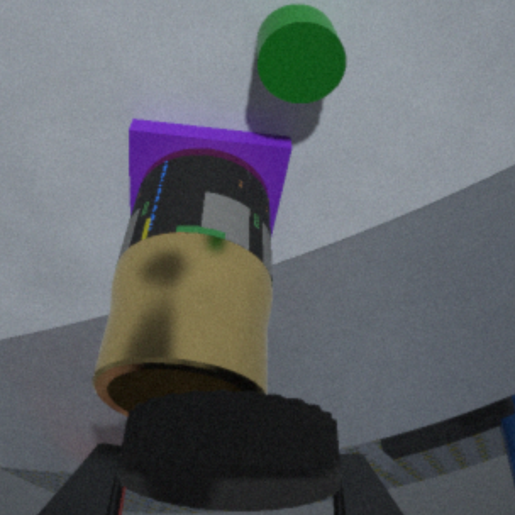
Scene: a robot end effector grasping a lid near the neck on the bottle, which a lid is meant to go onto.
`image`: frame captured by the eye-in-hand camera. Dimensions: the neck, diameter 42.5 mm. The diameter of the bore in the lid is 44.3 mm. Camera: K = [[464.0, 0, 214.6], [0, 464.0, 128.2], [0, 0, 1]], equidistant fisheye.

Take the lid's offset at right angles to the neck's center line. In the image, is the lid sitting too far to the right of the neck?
Yes
